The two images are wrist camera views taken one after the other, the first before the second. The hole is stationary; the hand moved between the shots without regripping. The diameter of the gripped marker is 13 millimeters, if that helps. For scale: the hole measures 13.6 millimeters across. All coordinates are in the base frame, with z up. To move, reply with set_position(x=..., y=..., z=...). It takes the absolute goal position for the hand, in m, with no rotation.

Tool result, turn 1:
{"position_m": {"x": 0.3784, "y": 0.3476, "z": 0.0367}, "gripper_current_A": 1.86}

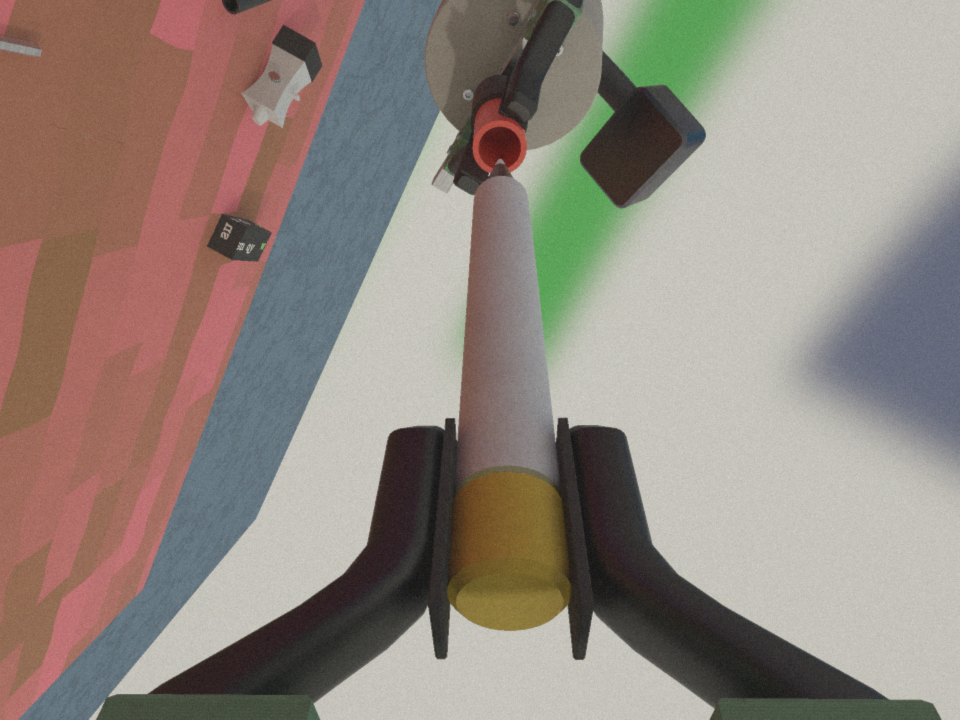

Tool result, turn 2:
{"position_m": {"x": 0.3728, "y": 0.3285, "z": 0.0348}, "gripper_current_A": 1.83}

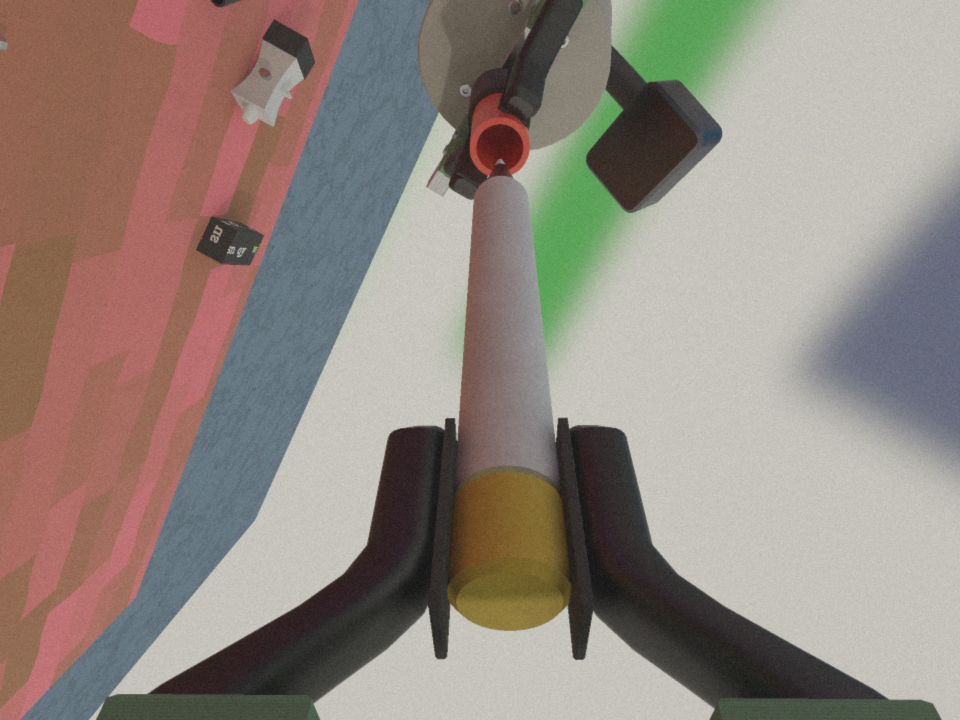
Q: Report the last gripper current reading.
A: 1.83 A
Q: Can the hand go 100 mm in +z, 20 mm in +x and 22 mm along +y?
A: set_position(x=0.3928, y=0.3505, z=0.1348)
